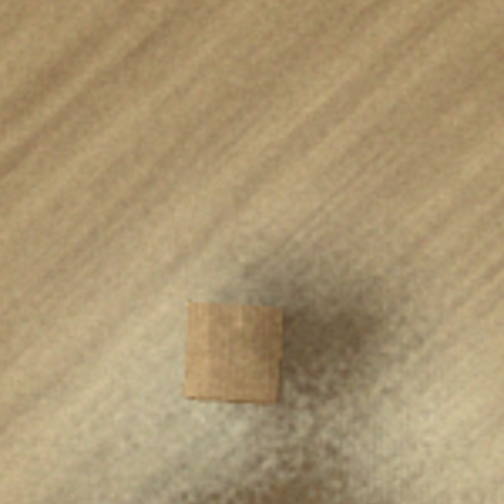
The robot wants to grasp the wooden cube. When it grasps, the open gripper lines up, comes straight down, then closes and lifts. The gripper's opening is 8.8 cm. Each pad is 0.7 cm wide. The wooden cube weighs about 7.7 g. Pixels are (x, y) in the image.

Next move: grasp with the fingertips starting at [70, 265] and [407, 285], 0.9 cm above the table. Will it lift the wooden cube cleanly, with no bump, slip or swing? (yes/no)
no
